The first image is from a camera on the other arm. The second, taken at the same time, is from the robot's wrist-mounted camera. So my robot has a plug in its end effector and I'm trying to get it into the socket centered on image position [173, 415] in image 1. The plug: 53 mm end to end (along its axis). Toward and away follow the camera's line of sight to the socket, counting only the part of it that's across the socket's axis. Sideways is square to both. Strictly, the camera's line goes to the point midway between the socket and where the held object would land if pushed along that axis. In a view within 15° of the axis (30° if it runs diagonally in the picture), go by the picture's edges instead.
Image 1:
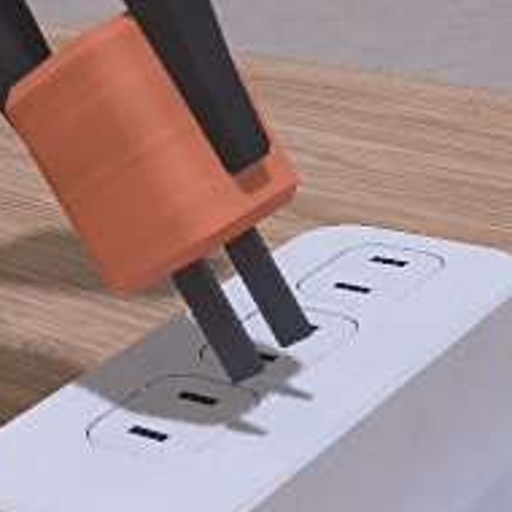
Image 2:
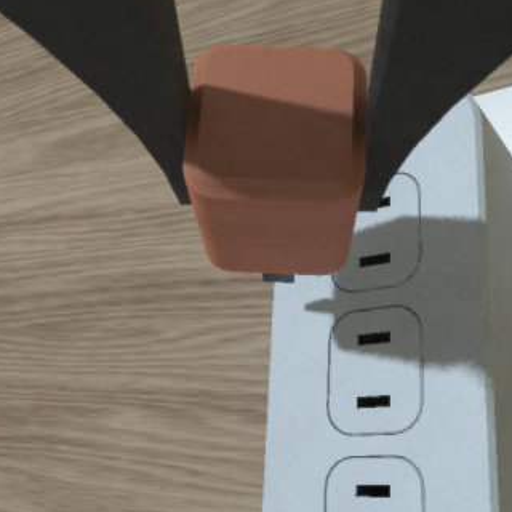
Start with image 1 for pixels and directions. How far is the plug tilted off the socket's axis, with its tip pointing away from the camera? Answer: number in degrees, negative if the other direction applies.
-20.4
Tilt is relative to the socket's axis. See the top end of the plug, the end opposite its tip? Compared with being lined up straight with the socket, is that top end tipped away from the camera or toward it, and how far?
Away from the camera, 20.4 degrees.
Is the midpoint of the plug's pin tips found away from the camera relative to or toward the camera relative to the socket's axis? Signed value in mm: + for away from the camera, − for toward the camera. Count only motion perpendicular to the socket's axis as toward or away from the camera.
-6
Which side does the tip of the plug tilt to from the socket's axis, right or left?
right
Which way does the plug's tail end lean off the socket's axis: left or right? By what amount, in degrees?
left, 24.7°
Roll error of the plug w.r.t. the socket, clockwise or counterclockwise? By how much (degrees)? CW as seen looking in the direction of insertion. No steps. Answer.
0.0°
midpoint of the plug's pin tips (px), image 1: [275, 359]
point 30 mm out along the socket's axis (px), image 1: [153, 234]
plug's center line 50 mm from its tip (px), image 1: [102, 57]
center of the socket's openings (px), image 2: [374, 231]
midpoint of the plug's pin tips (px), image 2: [280, 250]
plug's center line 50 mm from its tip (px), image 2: [276, 122]
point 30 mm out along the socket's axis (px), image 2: [301, 173]
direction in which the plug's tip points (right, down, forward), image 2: [0.01, 0.33, 0.94]
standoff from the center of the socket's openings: 11 mm
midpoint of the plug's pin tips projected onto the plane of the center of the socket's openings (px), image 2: [306, 267]
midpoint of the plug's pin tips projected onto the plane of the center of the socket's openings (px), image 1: [279, 423]
